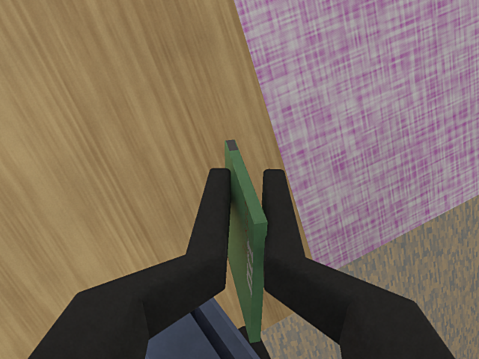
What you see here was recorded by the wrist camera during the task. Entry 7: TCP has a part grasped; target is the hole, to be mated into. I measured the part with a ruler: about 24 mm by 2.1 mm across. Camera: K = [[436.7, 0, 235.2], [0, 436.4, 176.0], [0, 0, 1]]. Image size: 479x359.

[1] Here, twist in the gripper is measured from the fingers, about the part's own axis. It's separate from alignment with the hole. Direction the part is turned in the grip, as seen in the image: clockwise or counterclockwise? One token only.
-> counterclockwise
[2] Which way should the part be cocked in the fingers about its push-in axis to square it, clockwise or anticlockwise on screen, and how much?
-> clockwise, 14°
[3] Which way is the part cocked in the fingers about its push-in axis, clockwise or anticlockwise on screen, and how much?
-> anticlockwise, 14°
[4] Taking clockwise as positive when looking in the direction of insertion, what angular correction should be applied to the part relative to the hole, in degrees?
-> -20°
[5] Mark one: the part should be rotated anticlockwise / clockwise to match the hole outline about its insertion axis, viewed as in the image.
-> anticlockwise
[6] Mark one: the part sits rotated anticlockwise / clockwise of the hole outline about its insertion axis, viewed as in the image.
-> clockwise
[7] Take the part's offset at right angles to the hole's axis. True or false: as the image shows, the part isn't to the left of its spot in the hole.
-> True
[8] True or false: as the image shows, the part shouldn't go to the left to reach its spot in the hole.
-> False
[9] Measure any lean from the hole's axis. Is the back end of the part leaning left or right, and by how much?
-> Right, 6°
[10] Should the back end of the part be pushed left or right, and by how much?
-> Left, 6°
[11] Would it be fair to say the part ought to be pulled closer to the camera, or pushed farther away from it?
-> pulled
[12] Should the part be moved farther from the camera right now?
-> No
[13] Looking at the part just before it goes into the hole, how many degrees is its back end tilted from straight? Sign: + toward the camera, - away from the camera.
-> +4°
